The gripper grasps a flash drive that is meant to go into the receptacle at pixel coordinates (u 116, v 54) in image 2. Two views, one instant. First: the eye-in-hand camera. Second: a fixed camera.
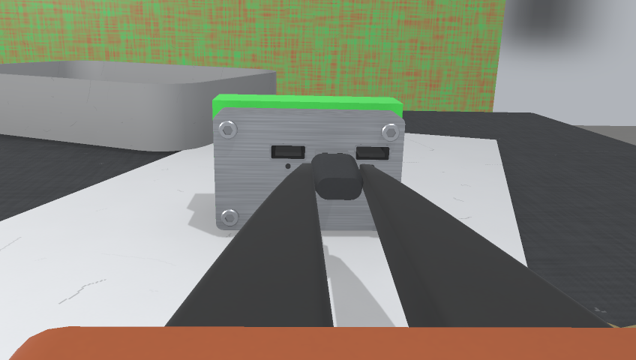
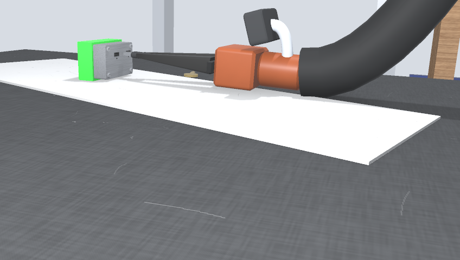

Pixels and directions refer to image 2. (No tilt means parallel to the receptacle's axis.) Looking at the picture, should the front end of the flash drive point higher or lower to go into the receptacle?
lower

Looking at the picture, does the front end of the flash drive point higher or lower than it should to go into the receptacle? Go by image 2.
higher

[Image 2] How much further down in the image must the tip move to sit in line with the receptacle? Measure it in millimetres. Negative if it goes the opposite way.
2.0

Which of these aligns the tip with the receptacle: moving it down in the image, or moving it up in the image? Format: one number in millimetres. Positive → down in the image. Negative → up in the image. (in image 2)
2.0

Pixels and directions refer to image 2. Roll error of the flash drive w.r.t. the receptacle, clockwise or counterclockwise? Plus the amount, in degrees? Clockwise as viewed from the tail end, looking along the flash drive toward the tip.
0 degrees

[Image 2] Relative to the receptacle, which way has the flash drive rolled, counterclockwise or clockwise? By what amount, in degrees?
0 degrees

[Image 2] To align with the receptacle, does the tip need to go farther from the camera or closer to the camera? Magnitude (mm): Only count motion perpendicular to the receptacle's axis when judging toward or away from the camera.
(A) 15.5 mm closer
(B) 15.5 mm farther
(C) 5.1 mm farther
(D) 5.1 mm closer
A

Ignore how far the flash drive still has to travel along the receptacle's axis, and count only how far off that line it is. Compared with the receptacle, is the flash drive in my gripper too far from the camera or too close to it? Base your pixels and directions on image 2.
It's too far from the camera.
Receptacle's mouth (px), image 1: (288, 152)
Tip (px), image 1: (331, 155)
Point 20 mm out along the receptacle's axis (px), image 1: (287, 165)
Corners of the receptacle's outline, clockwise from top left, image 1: (271, 145), (305, 145), (304, 158), (271, 158)
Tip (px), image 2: (125, 53)
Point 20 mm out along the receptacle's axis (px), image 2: (129, 55)
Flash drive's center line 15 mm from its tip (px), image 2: (135, 54)
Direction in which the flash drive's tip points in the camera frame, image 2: [-0.95, -0.14, 0.27]
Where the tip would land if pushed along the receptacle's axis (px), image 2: (122, 53)
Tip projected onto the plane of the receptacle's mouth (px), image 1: (330, 152)
